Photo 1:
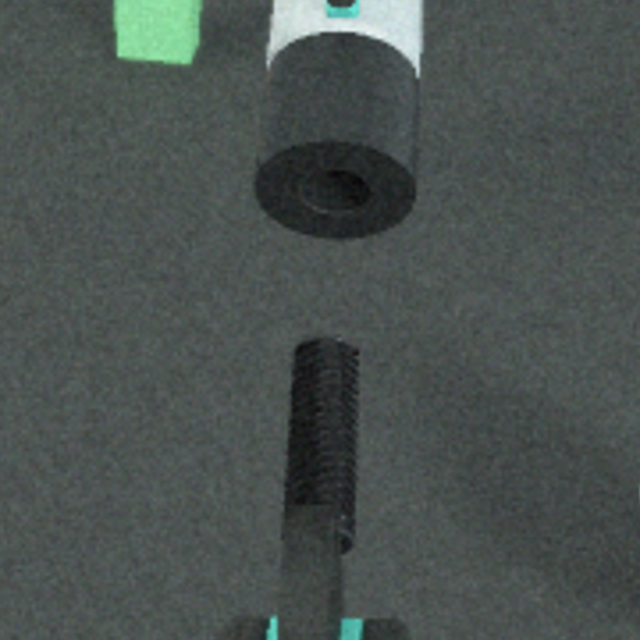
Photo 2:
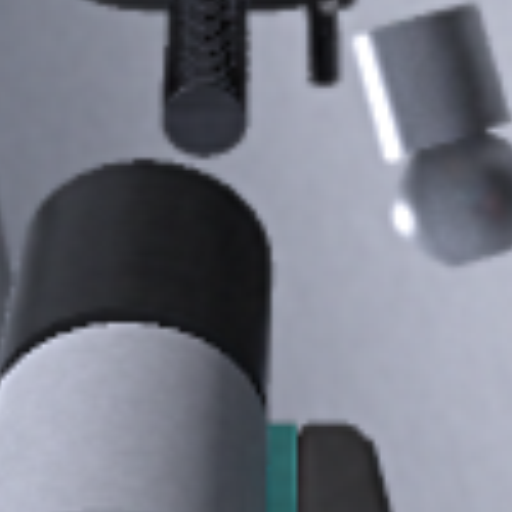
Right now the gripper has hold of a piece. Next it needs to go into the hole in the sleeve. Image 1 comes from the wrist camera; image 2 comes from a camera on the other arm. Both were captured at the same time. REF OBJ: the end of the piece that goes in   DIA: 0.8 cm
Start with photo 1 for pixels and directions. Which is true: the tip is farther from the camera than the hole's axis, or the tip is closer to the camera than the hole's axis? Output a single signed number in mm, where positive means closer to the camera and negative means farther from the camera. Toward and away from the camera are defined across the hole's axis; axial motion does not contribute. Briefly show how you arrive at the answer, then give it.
Photo 1: tip at [326, 351], hole at [335, 192]
Photo 2: tip at [204, 121], hole at [146, 266]
Let g be the gap along the axis, d the offset away from photo 1's camera, and s the offset to the right in photo 1
s ≈ 0.3 mm
In photo 1 it looks 18.6 mm out along the axis: 0.8 g + 0.61 d = 18.6
In photo 2 it looks 3.7 mm across the axis (right is positive): 0.99 d + 0.17 s = 3.7
Solving: g = 20.4 mm, d = 3.7 mm
Final answer: -3.7

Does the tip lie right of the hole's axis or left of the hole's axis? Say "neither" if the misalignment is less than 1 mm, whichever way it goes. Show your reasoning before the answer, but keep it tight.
Tip at [326, 351], hole at [335, 192]
Gap along the axis ≈ 20.6 mm
Pushed straight in, it lands at [336, 210]
Its miss has a component of 2.4 px right
Scale that way ≈ 8.07 px/mm
Offset = 2.4 / 8.07 = 0.3 mm
Final answer: neither

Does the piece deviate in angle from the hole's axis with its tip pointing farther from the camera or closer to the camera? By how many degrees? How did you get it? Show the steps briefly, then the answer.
Tip at [326, 351]
30 mm back along its center line: [315, 596]
If it were straight, that would be at [309, 600]
The difference has a component of 3.4 px closer to the camera
At about 3.84 px/mm, that's 3.4 / 3.84 = 0.9 mm
Its back end leans asin(0.9 / 30) = 2° that way, so its tip points farther from the camera
Final answer: 2 deg farther
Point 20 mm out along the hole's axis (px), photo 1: [325, 330]
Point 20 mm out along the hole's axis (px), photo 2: [162, 124]
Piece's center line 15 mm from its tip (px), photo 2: [207, 36]
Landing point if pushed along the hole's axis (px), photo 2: [192, 266]

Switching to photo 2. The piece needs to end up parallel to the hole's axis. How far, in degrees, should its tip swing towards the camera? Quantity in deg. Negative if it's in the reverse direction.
-1

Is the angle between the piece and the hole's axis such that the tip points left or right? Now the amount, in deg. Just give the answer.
1 deg right
